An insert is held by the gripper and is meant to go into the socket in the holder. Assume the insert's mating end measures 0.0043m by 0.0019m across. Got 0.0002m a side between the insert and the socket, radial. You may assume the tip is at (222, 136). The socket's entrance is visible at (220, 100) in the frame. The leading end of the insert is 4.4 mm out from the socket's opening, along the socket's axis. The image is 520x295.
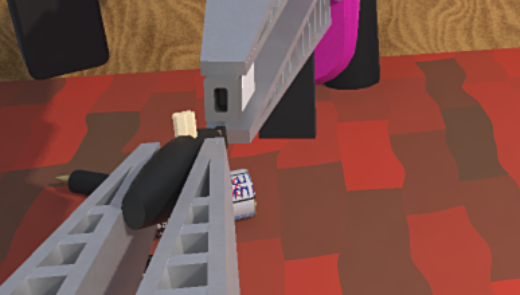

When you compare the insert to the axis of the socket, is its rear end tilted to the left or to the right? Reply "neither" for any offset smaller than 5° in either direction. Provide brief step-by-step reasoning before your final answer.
Tip at (222, 136)
30 mm back along its center line: (165, 184)
If it were straight, that would be at (189, 192)
The difference has a component of 23.8 px to the left
At about 6.47 px/mm, that's 23.8 / 6.47 = 3.7 mm
Its rear end leans asin(3.7 / 30) = 7° that way, so its tip points to the right
=> left

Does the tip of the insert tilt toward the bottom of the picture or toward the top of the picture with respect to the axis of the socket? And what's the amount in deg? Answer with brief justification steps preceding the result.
Tip at (222, 136)
30 mm back along its center line: (165, 184)
If it were straight, that would be at (189, 192)
The difference has a component of 8.5 px toward the top of the picture
At about 5.96 px/mm, that's 8.5 / 5.96 = 1.4 mm
Its rear end leans asin(1.4 / 30) = 3° that way, so its tip points toward the bottom of the picture
=> 3° down

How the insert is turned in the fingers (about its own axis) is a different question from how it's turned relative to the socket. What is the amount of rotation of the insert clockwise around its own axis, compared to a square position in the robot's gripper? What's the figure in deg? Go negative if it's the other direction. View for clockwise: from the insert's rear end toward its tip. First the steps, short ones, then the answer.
Across its tip, its midline runs from (220, 125) to (223, 147)
Square in the fingers, that would run from (220, 125) to (223, 147)
So it's rolled about 0°
=> 0

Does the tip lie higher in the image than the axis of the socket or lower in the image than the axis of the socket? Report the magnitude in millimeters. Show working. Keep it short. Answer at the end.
Tip at (222, 136), socket at (220, 100)
Gap along the axis ≈ 4.4 mm
Pushed straight in, it lands at (226, 129)
Its miss has a component of 29.9 px toward the bottom of the picture
Scale that way ≈ 4.96 px/mm
Offset = 29.9 / 4.96 = 6.0 mm
=> 6.0 mm lower

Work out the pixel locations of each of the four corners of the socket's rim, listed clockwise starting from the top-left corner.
(214, 88), (226, 88), (227, 111), (215, 111)

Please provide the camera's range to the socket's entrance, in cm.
18.4 cm

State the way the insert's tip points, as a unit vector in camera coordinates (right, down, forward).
[0.03, -0.19, 0.98]
